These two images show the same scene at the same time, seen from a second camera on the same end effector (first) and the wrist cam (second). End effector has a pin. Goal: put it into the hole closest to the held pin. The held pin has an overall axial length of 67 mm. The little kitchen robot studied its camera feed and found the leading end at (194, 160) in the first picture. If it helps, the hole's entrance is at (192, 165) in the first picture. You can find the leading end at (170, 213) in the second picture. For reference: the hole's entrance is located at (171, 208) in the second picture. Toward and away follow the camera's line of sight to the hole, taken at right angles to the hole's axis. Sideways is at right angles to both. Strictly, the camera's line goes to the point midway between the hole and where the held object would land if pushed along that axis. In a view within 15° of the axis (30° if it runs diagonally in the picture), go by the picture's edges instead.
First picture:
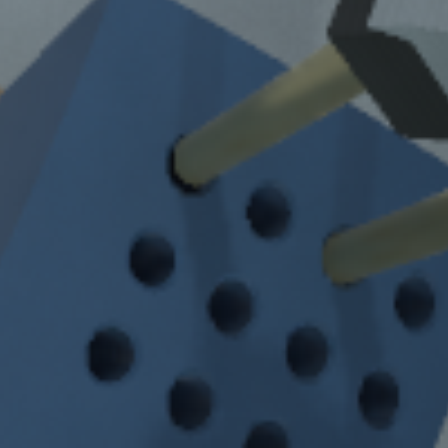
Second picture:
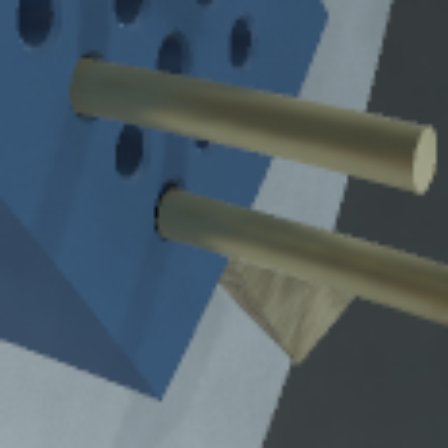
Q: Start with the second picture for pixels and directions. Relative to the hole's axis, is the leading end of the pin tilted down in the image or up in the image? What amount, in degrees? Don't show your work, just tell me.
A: 0°
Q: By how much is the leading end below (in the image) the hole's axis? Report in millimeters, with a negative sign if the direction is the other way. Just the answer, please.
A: 0.5
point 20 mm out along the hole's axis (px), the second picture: (328, 253)
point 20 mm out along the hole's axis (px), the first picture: (262, 123)
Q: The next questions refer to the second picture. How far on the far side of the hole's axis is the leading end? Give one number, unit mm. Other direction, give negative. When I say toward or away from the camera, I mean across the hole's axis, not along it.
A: -0.3
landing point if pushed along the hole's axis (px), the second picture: (169, 213)
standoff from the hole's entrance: 0.1 mm
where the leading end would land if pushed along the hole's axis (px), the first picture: (194, 160)
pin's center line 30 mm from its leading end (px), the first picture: (305, 93)
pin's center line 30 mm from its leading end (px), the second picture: (412, 284)
